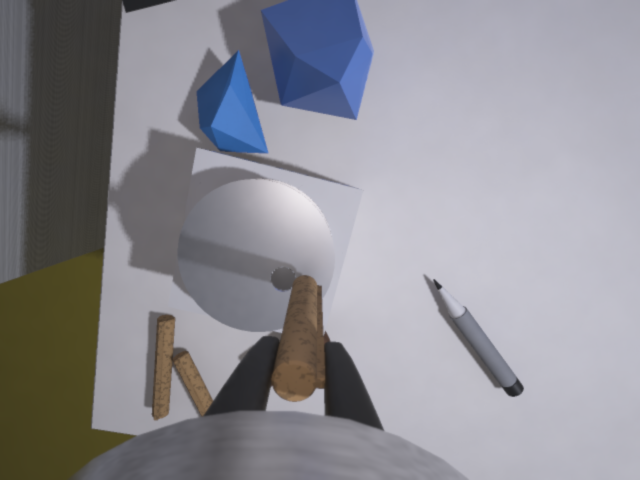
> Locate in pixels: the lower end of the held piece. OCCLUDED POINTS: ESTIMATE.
(304, 286)

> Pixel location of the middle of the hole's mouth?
(283, 279)

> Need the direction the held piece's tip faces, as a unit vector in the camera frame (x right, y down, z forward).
[-0.01, -0.19, 0.98]

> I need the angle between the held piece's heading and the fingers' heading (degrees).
0 degrees

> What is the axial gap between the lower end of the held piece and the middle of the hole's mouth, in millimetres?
13 mm

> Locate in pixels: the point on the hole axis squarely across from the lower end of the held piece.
(281, 285)

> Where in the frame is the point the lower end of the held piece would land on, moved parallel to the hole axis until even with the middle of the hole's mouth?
(305, 280)

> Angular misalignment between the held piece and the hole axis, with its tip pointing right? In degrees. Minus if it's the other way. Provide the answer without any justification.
0

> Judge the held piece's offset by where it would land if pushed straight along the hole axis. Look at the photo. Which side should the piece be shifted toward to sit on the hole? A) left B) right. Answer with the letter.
A

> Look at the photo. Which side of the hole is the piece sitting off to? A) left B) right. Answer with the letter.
B

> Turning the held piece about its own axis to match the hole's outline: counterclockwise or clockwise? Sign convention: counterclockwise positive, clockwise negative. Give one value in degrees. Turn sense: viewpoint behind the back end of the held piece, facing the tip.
-9

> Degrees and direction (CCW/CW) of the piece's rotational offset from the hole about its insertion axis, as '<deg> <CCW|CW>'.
9 CCW

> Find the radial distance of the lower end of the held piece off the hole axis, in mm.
14 mm
